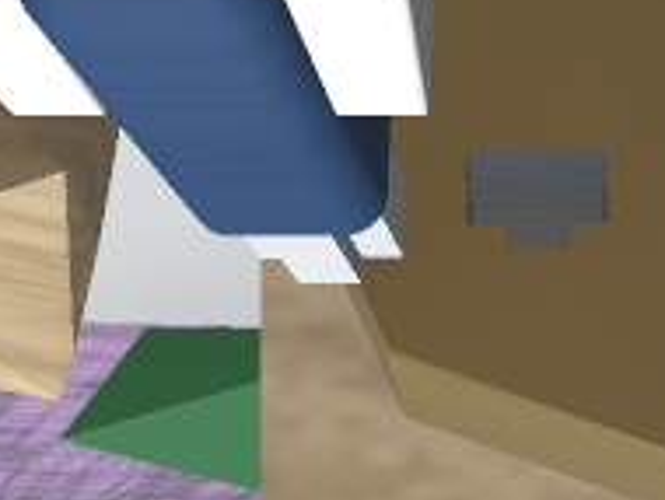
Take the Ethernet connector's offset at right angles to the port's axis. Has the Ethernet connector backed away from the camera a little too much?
No
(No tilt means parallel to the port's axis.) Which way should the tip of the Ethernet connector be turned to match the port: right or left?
Left
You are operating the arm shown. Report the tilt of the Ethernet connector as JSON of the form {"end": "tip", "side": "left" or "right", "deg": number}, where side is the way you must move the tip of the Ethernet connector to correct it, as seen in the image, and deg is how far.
{"end": "tip", "side": "left", "deg": 5.4}
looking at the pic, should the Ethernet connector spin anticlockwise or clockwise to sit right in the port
anticlockwise
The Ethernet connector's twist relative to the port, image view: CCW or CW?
CW
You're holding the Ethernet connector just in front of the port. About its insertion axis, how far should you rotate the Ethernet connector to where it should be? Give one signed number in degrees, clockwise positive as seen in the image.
-3.3°
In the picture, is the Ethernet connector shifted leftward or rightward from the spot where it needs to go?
It's shifted leftward.
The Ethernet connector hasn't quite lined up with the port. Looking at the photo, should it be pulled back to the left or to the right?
It should be pulled back to the right.
